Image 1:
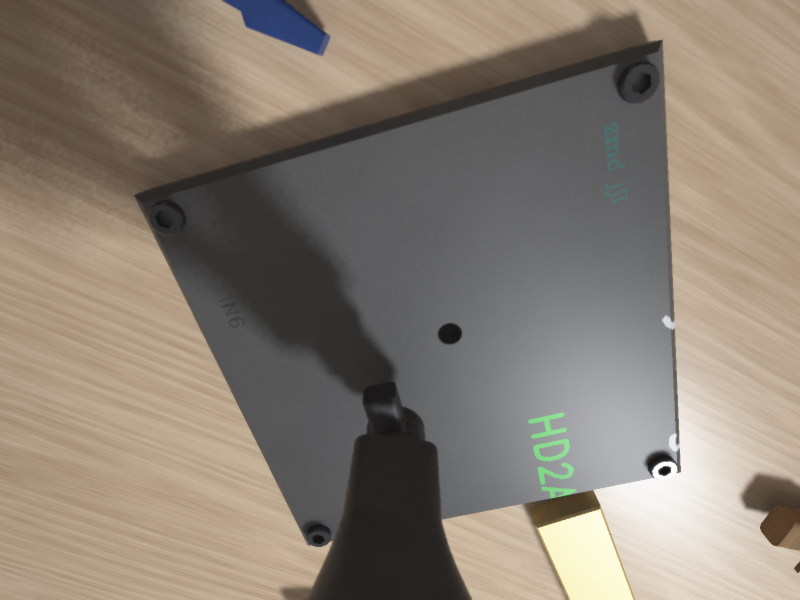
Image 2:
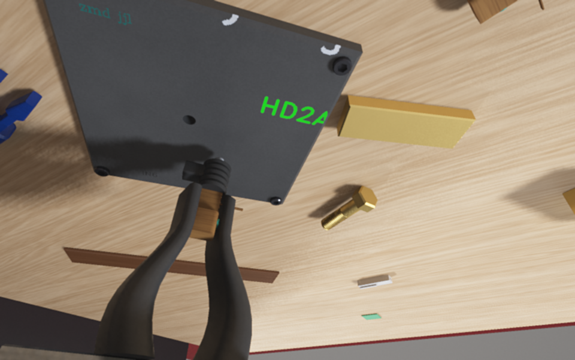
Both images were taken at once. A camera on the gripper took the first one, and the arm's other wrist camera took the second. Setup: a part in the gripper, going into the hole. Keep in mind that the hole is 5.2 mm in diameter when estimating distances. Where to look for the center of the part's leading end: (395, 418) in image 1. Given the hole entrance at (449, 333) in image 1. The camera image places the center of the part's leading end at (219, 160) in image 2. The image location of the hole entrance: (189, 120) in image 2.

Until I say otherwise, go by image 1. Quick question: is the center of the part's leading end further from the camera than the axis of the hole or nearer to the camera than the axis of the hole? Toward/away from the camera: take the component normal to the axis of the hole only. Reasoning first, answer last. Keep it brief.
Image 1: leading end at (395, 418), hole at (449, 333)
Image 2: leading end at (219, 160), hole at (189, 120)
Let g be the gap along the axis, d the offset away from image 1's camera, and s the offset to the right in image 1
s ≈ -13.6 mm
In image 1 it looks 16.0 mm out along the axis: 0.48 g + 0.87 d + 0.11 s = 16.0
In image 2 it looks 13.3 mm out along the axis: 0.71 g + 0.02 d - 0.7 s = 13.3
Solving: g = 4.8 mm, d = 17.4 mm
Final answer: further
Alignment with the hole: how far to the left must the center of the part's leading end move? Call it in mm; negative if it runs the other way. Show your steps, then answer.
Leading end at (395, 418), hole at (449, 333)
Gap along the axis ≈ 4.8 mm
Pushed straight in, it lands at (395, 405)
Its miss has a component of 60.6 px to the left
Scale that way ≈ 4.45 px/mm
Offset = 60.6 / 4.45 = 13.6 mm
Final answer: -13.6
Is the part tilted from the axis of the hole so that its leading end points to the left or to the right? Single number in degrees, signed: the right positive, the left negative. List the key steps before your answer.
Leading end at (395, 418)
10 mm back along its center line: (395, 446)
If it were straight, that would be at (395, 448)
The difference has a component of 0.6 px to the right
At about 4.85 px/mm, that's 0.6 / 4.85 = 0.1 mm
Its rear end leans asin(0.1 / 10) = 1° that way, so its leading end points to the left
Final answer: -1
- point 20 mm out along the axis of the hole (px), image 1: (461, 386)
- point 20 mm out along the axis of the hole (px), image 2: (178, 156)
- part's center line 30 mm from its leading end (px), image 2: (205, 216)
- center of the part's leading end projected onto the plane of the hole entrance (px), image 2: (220, 152)
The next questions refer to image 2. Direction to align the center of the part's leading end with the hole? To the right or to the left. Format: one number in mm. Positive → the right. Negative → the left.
-16.0
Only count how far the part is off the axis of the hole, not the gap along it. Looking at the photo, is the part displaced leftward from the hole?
No
